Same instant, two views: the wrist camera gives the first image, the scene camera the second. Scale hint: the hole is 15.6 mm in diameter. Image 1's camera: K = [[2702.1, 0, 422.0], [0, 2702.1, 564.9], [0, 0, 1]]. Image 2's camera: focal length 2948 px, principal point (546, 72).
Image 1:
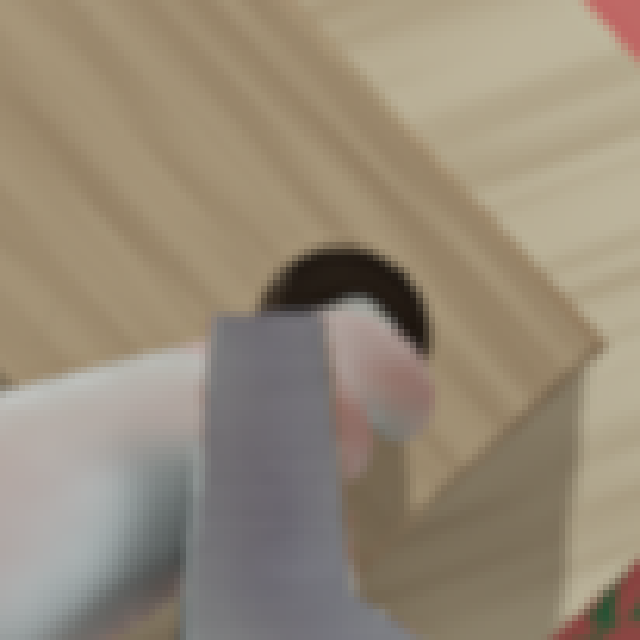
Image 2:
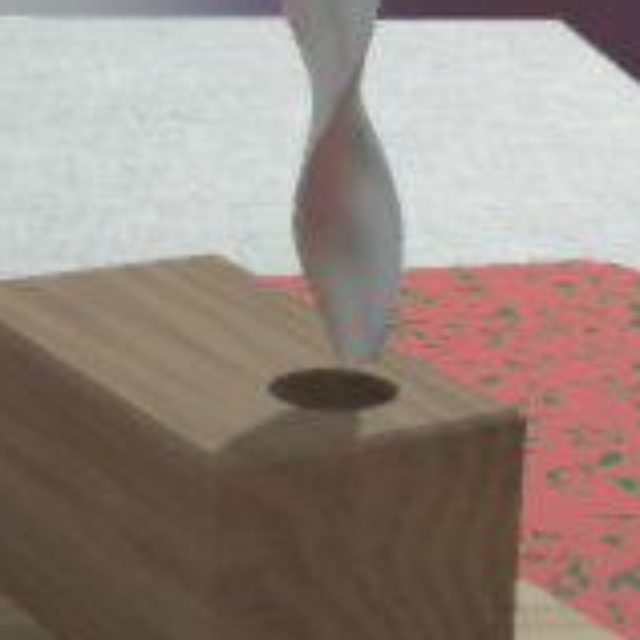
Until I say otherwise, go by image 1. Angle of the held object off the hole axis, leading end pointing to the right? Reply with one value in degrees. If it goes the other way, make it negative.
7
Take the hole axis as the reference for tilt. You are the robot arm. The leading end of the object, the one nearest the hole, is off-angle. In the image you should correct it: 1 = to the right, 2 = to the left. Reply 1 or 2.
2
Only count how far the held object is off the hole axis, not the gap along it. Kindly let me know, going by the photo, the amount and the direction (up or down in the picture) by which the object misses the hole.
Down, 2.7 mm
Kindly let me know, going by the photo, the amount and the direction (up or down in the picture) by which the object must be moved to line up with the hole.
Up, 2.7 mm
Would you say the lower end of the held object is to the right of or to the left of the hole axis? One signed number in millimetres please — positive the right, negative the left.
3.3
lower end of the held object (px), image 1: (377, 371)
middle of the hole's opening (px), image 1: (342, 335)
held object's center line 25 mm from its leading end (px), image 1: (326, 395)
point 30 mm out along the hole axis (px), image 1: (325, 357)
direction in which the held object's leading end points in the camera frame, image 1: [0.14, -0.14, 0.98]
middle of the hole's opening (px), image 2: (333, 389)
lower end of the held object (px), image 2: (358, 349)
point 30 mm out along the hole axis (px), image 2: (343, 144)
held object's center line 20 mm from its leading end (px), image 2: (344, 183)
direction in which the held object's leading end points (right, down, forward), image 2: [0.07, 0.98, 0.20]
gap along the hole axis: 6.2 mm
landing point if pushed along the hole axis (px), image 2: (356, 399)
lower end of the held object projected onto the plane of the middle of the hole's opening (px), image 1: (379, 366)
